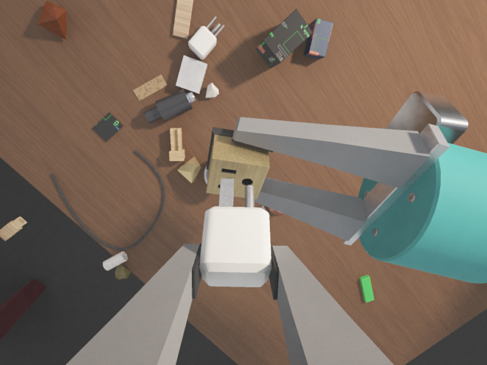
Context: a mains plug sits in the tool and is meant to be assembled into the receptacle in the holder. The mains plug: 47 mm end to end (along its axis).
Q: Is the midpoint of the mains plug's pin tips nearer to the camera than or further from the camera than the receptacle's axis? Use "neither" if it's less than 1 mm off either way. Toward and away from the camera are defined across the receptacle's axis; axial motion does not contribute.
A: nearer
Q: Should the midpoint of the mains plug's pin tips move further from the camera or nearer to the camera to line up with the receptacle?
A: further
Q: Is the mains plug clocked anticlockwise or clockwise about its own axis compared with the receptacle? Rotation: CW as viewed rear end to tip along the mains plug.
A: anticlockwise
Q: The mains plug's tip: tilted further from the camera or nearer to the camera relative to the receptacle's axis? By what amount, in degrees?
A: 5 deg nearer
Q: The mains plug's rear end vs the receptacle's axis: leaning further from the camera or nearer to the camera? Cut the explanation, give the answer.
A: further
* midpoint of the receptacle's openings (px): (236, 180)
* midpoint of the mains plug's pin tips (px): (237, 186)
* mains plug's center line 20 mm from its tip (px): (236, 221)
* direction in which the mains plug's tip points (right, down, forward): [0.01, -0.80, 0.60]
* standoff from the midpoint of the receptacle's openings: 0.0070 m
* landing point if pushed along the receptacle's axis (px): (237, 176)
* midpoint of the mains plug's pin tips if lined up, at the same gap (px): (236, 190)
